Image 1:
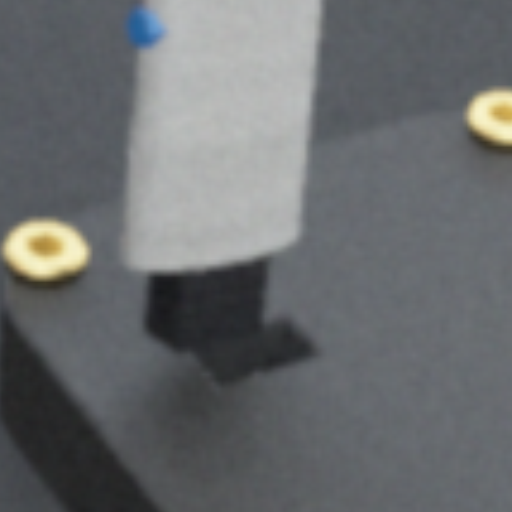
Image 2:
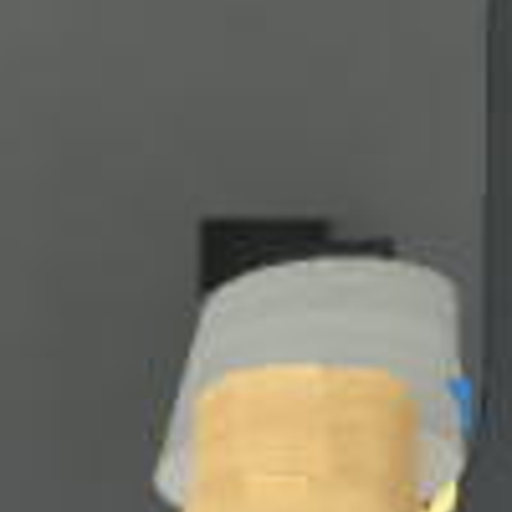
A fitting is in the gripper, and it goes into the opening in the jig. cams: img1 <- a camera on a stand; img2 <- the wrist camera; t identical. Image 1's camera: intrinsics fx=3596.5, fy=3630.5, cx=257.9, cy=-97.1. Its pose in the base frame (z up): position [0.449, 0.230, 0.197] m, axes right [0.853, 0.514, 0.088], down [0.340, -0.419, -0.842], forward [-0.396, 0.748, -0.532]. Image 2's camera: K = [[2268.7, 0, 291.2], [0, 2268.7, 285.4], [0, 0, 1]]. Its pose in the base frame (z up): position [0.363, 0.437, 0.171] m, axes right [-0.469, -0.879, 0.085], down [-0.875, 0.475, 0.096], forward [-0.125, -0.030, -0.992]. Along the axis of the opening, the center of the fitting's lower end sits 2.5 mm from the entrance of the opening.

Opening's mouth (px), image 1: (252, 349)
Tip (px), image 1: (202, 334)
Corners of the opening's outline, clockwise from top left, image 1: (185, 345), (285, 314), (318, 352), (218, 384)
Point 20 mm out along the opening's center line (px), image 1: (274, 147)
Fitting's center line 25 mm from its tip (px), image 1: (229, 36)
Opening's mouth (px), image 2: (268, 257)
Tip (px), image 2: (334, 270)
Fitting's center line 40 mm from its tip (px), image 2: (304, 507)
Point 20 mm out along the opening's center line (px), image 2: (292, 284)
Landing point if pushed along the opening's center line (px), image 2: (330, 267)
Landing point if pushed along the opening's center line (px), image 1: (200, 358)
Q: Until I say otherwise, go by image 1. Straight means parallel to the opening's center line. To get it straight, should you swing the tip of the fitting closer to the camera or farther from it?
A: farther
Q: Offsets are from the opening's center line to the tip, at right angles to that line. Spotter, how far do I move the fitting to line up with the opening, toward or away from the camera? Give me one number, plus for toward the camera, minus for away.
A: -1.9 mm
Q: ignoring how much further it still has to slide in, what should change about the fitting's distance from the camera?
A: make it farther
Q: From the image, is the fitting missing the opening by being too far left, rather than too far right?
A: Yes
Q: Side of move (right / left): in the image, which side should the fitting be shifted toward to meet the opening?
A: Right
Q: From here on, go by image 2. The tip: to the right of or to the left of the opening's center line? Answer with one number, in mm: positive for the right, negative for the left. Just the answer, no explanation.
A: 4.5
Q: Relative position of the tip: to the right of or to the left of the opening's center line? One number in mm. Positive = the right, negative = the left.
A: 4.5
